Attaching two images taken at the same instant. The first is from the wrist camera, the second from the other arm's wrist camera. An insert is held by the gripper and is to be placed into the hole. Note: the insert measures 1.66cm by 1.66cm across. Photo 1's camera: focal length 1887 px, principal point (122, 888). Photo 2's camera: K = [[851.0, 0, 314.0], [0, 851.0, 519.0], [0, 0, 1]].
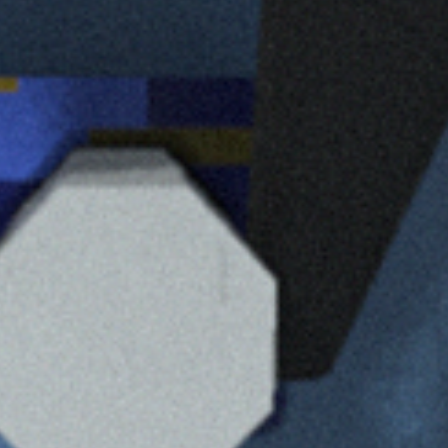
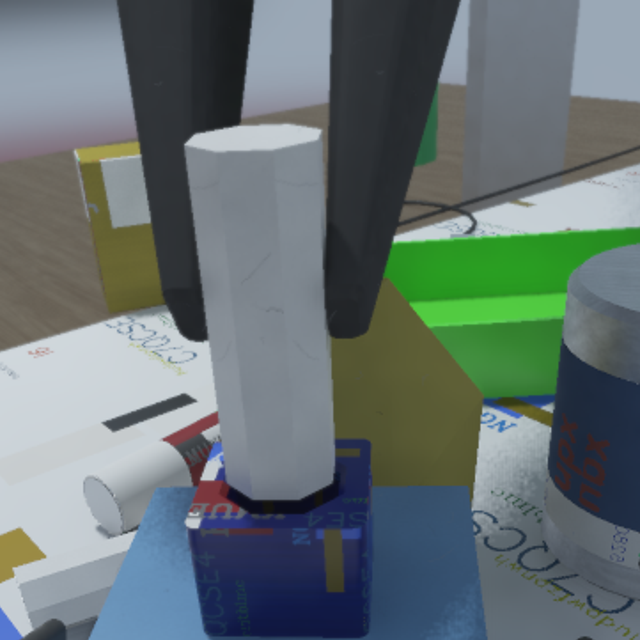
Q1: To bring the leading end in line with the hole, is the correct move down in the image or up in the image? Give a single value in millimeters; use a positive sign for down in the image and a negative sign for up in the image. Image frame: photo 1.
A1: 0.1
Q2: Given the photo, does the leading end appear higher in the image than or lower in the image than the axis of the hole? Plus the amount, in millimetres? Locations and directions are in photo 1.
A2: 0.1 mm higher
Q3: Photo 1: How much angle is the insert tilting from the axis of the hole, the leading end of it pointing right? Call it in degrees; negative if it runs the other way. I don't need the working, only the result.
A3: 0
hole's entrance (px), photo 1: (122, 263)
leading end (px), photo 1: (119, 263)
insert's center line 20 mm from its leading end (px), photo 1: (121, 290)
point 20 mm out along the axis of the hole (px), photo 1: (122, 289)
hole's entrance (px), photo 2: (283, 480)
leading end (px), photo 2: (281, 471)
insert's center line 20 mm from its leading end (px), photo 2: (272, 353)
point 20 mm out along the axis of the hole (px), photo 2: (273, 363)
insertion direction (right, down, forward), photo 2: [0.06, 0.83, 0.56]
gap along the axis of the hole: 1.5 mm
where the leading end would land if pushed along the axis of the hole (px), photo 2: (282, 479)
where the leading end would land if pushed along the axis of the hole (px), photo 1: (119, 261)
